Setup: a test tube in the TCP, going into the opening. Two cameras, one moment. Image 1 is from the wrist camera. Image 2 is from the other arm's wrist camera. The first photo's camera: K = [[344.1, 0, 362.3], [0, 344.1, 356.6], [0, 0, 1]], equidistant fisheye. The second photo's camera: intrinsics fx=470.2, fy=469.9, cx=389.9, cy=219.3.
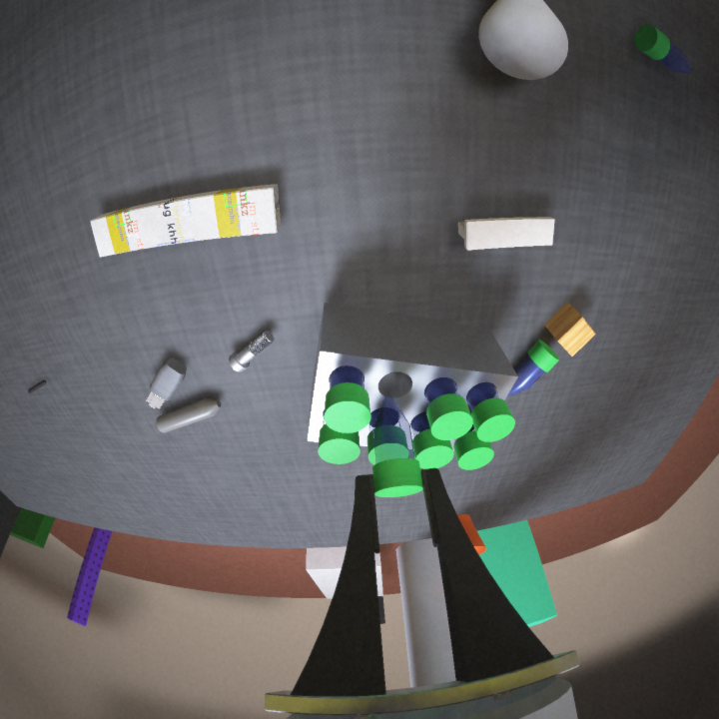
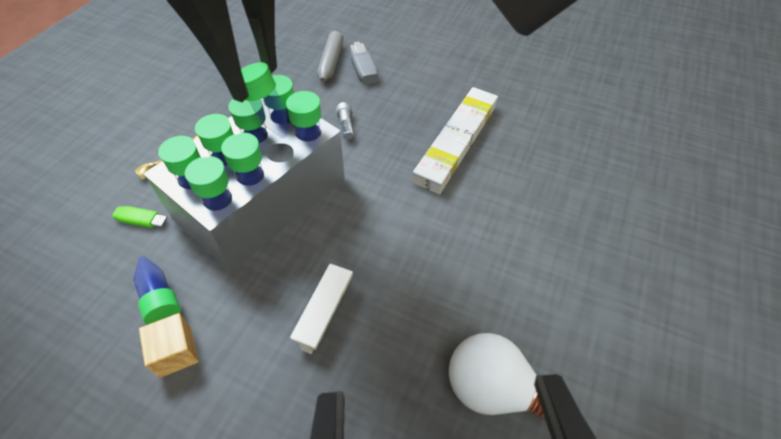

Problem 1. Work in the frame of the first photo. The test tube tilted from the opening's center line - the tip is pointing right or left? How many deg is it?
right, 2°

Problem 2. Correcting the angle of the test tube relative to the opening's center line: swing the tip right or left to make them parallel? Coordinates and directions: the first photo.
left

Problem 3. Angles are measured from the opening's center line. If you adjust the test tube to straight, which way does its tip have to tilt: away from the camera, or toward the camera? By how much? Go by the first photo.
Away from the camera, 17 degrees

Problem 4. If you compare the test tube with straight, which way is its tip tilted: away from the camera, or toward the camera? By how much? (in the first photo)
Toward the camera, 17 degrees

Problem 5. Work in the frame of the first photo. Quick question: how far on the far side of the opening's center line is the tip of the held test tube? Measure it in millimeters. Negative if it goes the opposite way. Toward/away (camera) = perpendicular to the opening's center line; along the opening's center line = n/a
-2

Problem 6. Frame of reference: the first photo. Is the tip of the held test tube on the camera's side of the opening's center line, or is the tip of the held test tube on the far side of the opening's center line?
camera's side
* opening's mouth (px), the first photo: (395,385)
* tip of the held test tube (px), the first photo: (388,398)
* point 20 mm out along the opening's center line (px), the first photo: (401,416)
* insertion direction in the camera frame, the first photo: [-0.05, -0.60, 0.80]
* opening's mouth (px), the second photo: (280,152)
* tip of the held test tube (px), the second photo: (284,136)
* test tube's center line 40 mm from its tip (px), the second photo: (252,77)
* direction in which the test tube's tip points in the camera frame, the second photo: [0.26, 0.66, 0.70]
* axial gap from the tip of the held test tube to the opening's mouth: 10 mm
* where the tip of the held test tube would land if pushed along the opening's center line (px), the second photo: (286,148)
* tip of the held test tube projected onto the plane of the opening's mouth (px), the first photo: (385,383)
